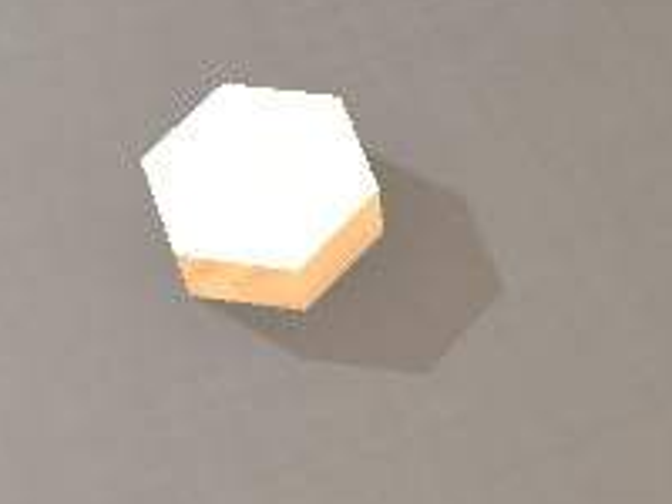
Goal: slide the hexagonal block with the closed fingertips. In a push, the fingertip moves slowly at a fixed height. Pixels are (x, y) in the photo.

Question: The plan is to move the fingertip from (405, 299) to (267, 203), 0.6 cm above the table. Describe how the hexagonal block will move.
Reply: It slides along with almost no turn.
